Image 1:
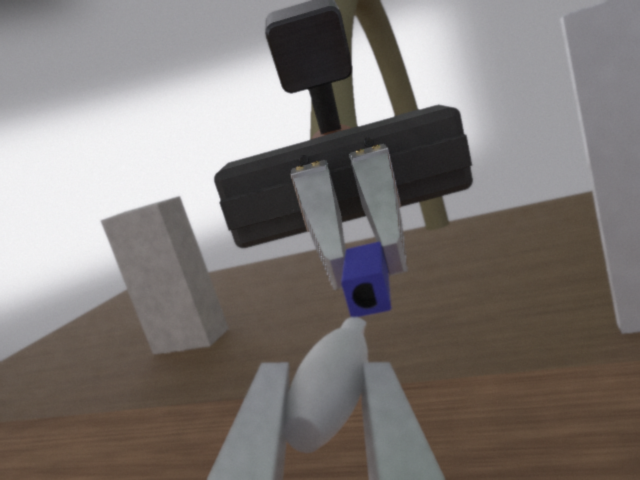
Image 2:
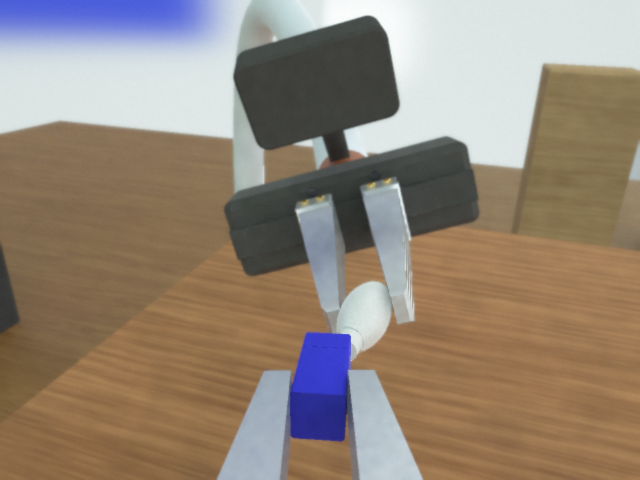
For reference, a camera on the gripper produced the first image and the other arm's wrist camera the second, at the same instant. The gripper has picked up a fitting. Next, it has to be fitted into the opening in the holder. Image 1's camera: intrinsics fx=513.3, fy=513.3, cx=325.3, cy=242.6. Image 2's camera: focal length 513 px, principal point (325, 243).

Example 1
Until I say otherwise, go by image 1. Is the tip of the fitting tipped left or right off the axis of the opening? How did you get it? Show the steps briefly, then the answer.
Tip at (356, 329)
30 mm back along its center line: (315, 409)
If it were straight, that would be at (352, 407)
The difference has a component of 36.8 px left
At about 5.28 px/mm, that's 36.8 / 5.28 = 7.0 mm
Its back end leans asin(7.0 / 30) = 13° that way, so its tip points right
Final answer: right
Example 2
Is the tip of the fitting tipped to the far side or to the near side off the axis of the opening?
near side
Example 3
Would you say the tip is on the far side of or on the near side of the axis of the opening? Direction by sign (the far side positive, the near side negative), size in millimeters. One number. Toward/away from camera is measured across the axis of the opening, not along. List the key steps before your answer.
Image 1: tip at (356, 329), opening at (366, 295)
Image 2: tip at (344, 350), opening at (328, 353)
Let g be the gap along the axis, d the offset away from image 1's camera, and s the offset to the right in image 1
s ≈ -2.1 mm
In image 1 it looks 8.1 mm out along the axis: 0.42 g + 0.91 d + 0.02 s = 8.1
In image 2 it looks 1.4 mm out along the axis: 0.52 g - 0.78 d - 0.35 s = 1.4
Solving: g = 8.7 mm, d = 4.9 mm
Final answer: 4.9
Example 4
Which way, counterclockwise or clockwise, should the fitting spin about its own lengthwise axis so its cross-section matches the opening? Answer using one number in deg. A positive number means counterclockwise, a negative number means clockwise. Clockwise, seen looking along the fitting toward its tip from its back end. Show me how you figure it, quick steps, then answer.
Across its tip, its midline runs from (345, 325) to (367, 332)
Matched to the opening, that would run from (346, 330) to (367, 328)
So it's rolled about 25° clockwise
Final answer: 25
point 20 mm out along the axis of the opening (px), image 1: (365, 334)
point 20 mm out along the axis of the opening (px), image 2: (334, 315)
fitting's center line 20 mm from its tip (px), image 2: (364, 316)
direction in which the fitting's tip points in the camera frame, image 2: [-0.33, 0.31, -0.89]
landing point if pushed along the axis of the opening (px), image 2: (342, 369)
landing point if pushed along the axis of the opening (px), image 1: (357, 312)
